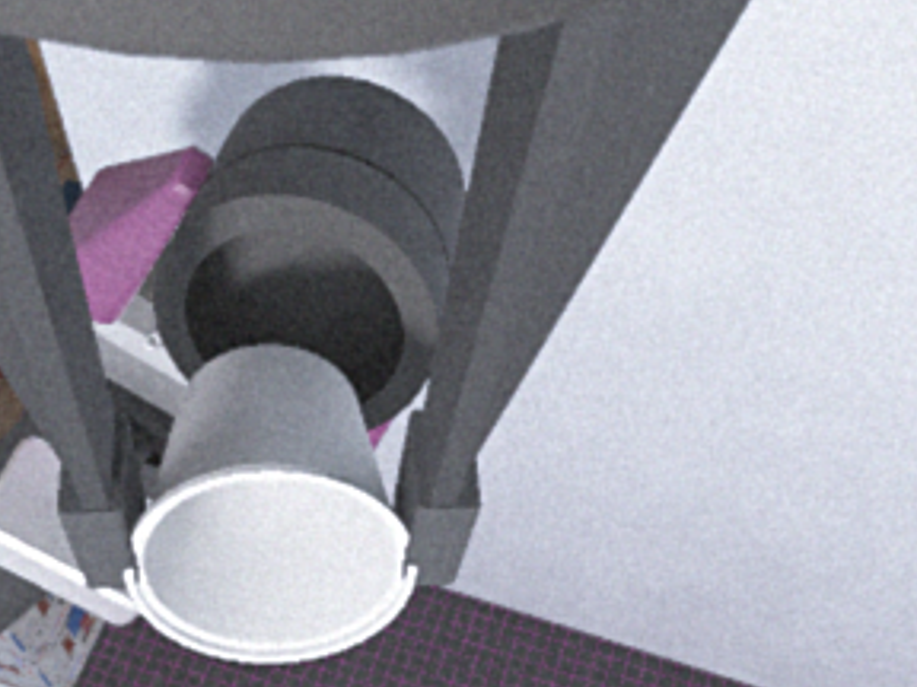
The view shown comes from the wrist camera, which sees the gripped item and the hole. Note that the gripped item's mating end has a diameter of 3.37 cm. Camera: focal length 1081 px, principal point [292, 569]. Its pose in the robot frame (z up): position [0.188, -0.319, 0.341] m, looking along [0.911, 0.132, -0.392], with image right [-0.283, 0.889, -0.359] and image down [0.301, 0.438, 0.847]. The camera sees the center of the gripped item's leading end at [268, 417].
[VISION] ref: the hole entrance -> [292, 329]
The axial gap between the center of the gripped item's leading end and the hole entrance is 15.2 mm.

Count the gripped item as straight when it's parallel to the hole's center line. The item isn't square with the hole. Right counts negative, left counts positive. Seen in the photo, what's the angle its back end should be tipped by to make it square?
13.4°

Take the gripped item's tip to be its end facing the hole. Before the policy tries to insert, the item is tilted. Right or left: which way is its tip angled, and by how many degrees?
Left, 13.4 degrees

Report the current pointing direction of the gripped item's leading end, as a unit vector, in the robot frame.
[0.37, -0.27, -0.89]

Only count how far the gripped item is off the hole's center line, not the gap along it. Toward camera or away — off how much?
9.4 mm away from the camera.

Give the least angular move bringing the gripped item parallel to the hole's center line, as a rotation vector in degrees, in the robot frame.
[12, 5, 4]

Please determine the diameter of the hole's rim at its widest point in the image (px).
224 px

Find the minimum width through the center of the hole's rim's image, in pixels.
180 px

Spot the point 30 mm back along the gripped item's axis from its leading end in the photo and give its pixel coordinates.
[270, 534]

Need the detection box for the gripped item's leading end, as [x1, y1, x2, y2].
[179, 345, 357, 480]

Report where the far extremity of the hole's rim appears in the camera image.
[264, 407]

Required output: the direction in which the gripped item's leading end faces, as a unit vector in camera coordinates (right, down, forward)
[-0.02, -0.76, 0.65]

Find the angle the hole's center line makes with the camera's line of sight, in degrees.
38.0°

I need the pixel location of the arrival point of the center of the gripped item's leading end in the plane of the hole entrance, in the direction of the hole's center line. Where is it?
[286, 368]

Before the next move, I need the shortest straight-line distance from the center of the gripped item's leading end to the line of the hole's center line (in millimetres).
9.5 mm
